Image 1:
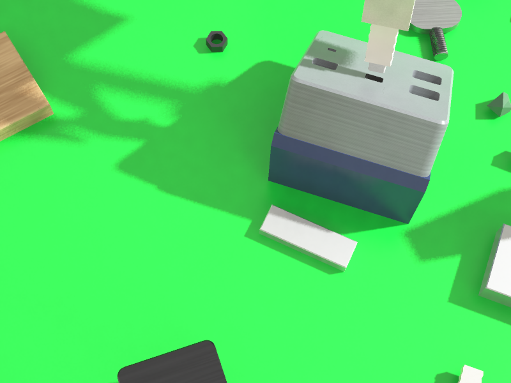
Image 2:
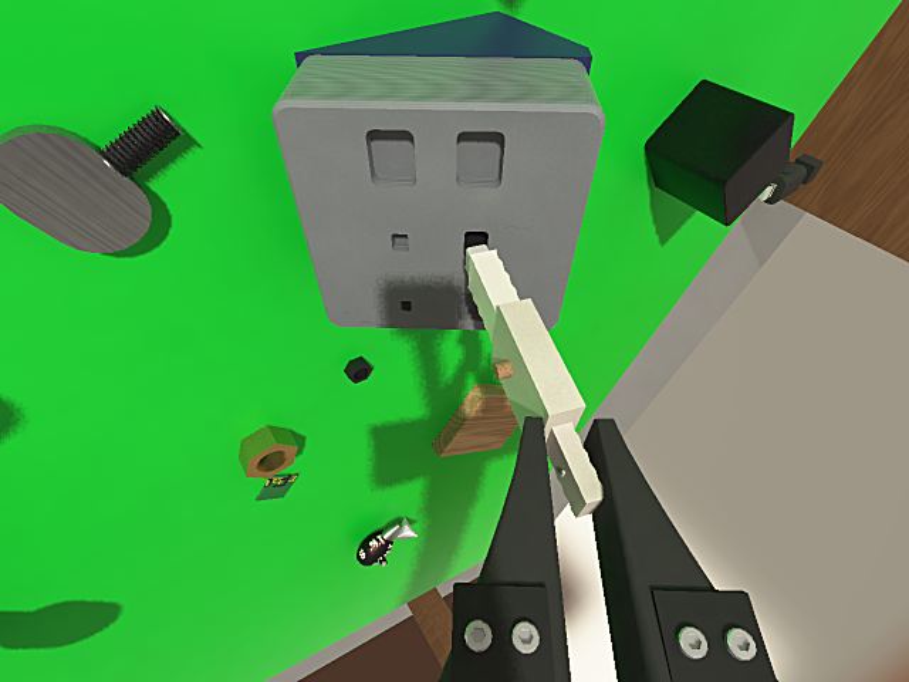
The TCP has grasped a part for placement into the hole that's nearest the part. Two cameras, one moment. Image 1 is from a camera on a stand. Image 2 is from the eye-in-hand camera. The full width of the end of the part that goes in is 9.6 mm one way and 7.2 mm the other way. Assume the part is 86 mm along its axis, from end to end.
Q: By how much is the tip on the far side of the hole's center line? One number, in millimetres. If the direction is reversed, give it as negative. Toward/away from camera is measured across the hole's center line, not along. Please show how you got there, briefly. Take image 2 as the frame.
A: Image 2: tip at (475, 256), hole at (475, 244)
Image 1: tip at (376, 68), hole at (374, 78)
Let g be the gap along the axis, d the offset away from image 2's camera, and s the offset to the right in image 2
s ≈ -0.1 mm
In image 2 it looks 3.9 mm out along the axis: 0.61 g + 0.8 d = 3.9
In image 1 it looks 5.8 mm out along the axis: 0.93 g - 0.01 d - 0.36 s = 5.8
Solving: g = 6.2 mm, d = 0.1 mm
=> 0.1
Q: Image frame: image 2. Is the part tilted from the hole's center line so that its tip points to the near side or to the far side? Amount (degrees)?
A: 6 deg to the near side
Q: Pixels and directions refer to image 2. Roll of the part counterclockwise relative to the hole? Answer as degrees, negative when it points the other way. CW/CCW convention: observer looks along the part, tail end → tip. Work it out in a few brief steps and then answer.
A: Across its tip, its midline runs from (465, 258) to (485, 254)
Matched to the hole, that would run from (465, 258) to (485, 254)
So it's rolled about 0°
=> 0
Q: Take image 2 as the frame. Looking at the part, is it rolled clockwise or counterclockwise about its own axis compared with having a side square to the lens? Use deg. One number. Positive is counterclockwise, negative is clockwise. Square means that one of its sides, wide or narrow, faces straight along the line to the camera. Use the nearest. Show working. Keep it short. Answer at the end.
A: Across its tip, its midline runs from (465, 258) to (485, 254)
Square to the camera, that would run from (466, 260) to (484, 251)
So it's rolled about 20° clockwise
=> -20
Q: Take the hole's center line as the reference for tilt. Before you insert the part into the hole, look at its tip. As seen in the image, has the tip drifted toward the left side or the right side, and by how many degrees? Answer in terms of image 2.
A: The left side, 18 degrees
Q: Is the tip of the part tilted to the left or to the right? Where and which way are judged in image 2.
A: The tip is tilted to the left.
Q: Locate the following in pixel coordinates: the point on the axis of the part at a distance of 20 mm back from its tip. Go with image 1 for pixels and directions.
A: (382, 40)
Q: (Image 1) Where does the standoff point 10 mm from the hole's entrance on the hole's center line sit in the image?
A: (379, 62)
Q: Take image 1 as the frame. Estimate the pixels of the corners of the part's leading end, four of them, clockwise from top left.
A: (370, 63), (385, 66), (383, 73), (368, 70)
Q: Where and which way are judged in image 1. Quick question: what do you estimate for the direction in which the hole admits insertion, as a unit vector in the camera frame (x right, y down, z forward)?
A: [-0.20, 0.83, 0.51]
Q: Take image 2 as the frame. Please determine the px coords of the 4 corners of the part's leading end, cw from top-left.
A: (466, 247), (486, 244), (484, 264), (465, 268)
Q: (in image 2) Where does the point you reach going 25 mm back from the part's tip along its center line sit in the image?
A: (501, 311)
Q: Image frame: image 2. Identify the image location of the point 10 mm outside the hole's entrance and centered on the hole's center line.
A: (476, 263)
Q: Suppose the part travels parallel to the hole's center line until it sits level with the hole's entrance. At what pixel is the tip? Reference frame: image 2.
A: (475, 244)
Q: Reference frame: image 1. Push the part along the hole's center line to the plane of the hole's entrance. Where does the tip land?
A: (373, 78)
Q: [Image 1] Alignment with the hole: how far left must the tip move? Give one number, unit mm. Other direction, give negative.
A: -0.2
